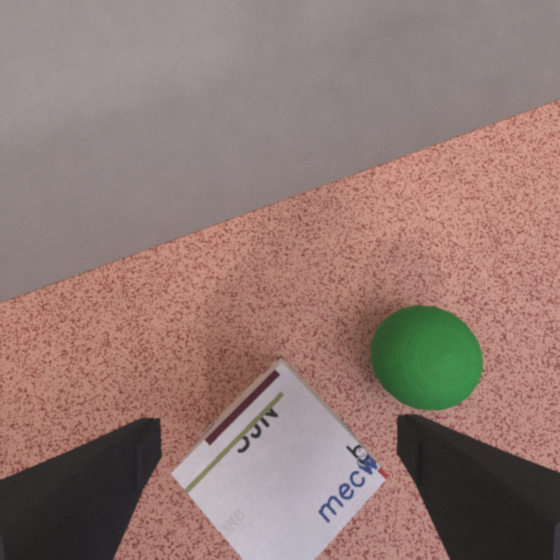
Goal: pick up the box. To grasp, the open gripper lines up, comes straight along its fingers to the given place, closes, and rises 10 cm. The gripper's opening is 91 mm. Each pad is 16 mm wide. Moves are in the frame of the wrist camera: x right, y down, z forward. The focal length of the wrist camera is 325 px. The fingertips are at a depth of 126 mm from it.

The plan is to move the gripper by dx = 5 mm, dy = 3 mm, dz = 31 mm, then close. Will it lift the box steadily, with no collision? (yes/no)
no

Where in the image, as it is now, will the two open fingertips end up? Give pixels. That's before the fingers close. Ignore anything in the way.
(194, 411) and (382, 408)

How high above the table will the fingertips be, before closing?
88 mm

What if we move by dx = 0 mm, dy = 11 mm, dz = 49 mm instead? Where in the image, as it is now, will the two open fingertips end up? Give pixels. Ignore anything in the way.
(194, 414) and (363, 411)

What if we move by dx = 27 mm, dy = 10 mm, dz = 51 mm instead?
(246, 409) and (412, 406)

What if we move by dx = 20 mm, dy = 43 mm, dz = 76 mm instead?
(238, 447) and (384, 445)

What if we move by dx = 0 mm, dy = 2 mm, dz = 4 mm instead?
(165, 437) and (392, 434)

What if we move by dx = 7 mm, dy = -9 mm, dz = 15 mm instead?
(189, 400) and (399, 397)

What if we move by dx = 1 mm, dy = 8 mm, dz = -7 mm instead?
(157, 468) and (406, 464)
